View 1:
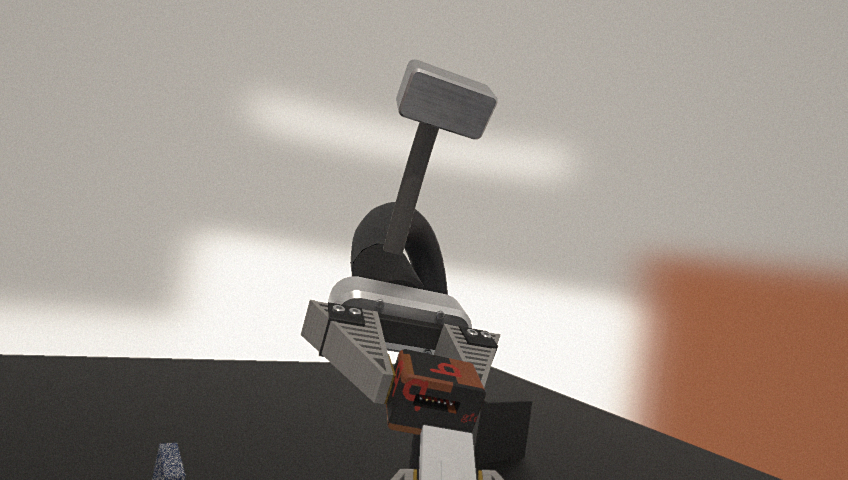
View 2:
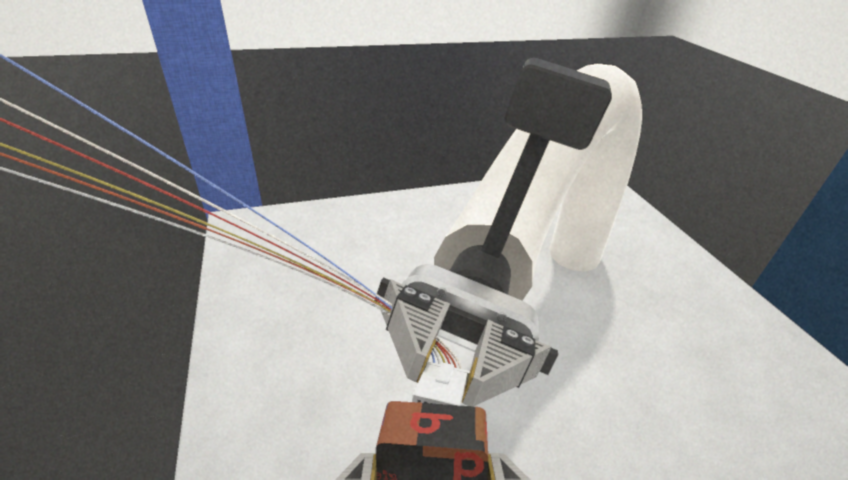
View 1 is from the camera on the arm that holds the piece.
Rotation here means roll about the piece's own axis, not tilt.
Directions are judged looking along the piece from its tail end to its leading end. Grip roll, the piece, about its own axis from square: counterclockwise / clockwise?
Clockwise
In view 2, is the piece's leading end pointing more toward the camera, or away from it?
Toward
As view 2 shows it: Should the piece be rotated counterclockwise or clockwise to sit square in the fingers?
Clockwise
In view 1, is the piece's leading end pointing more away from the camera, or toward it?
Away
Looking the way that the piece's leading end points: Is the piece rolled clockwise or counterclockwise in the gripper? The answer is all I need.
Clockwise
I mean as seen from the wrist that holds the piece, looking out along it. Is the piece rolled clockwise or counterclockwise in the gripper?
Clockwise
